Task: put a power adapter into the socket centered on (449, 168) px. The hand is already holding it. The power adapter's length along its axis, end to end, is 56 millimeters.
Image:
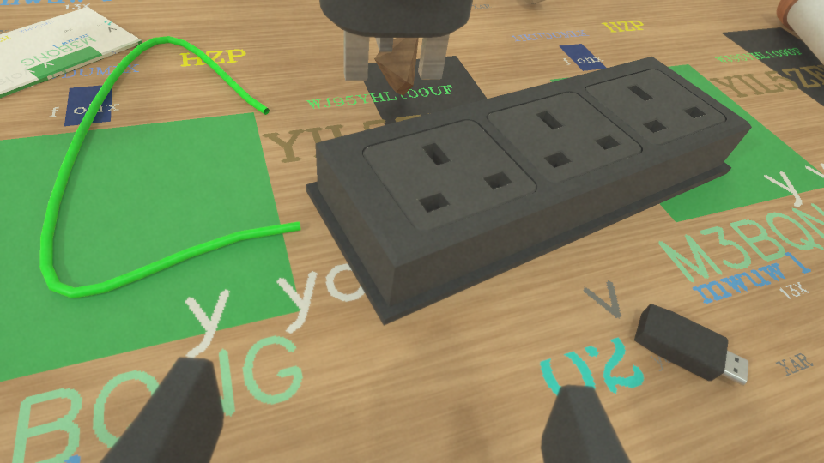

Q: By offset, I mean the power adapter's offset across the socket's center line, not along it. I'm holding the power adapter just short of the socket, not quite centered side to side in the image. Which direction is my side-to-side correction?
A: Rightward.

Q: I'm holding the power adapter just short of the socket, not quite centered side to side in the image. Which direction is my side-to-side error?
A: Leftward.

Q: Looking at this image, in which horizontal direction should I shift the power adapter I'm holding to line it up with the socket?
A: To the right.

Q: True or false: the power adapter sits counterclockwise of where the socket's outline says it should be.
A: False.

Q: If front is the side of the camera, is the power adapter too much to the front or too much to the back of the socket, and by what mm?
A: Too much to the back, 27 mm.
